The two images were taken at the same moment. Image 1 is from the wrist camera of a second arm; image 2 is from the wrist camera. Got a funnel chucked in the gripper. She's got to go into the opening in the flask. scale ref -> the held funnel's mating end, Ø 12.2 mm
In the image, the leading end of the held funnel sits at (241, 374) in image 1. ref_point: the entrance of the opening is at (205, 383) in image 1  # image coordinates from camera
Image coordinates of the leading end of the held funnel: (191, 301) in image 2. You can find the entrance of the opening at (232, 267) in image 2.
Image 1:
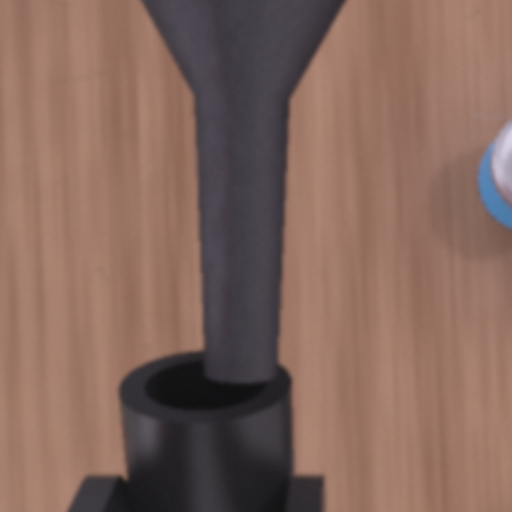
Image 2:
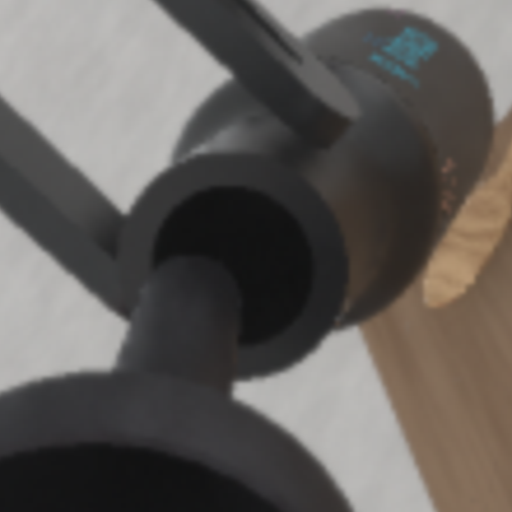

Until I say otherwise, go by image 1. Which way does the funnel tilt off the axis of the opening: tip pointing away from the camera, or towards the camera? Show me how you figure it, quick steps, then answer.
If it were straight, the funnel would be seen about 65° from end-on
It's seen about 77° from end-on
Its rear end leans 77 - 65 = 12° away from the camera, so its tip points towards the camera
=> Towards
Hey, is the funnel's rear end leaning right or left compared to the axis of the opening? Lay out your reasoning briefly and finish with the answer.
Tip at (241, 374)
30 mm back along its center line: (242, 145)
If it were straight, that would be at (230, 151)
The difference has a component of 13.0 px right
At about 8.03 px/mm, that's 13.0 / 8.03 = 1.6 mm
Its rear end leans asin(1.6 / 30) = 3° that way, so its tip points left
=> Right
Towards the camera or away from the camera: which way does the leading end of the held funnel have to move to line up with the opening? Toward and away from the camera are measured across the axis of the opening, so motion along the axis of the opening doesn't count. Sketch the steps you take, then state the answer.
Image 1: tip at (241, 374), opening at (205, 383)
Image 2: tip at (191, 301), opening at (232, 267)
Let g be the gap along the axis, d the offset away from image 1's camera, and s the offset to the right in image 1
s ≈ 4.8 mm
In image 1 it looks 1.0 mm out along the axis: 0.91 g + 0.42 d - 0.01 s = 1.0
In image 2 it looks -0.4 mm across the axis (down is positive): 0.98 d + 0.17 s = -0.4
Solving: g = 1.7 mm, d = -1.2 mm
=> Away
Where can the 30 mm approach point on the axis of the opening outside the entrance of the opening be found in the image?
(192, 164)
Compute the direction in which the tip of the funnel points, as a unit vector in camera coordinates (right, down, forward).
[-0.03, 0.98, 0.21]
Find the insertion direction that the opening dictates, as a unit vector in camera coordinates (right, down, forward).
[0.00, 0.91, 0.41]
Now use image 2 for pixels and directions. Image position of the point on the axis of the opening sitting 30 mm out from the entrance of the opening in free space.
(157, 339)
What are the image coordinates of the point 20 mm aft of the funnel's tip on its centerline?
(172, 385)
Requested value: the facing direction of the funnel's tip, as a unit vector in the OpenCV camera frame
[0.01, -0.39, 0.92]
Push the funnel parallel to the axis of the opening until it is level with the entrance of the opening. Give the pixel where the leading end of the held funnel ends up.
(195, 297)
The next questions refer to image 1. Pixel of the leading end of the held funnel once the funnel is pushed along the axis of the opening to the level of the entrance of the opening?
(241, 385)
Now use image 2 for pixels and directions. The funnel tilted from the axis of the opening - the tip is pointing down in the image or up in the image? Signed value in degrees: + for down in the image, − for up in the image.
-9
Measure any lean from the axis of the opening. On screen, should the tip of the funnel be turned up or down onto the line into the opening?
down
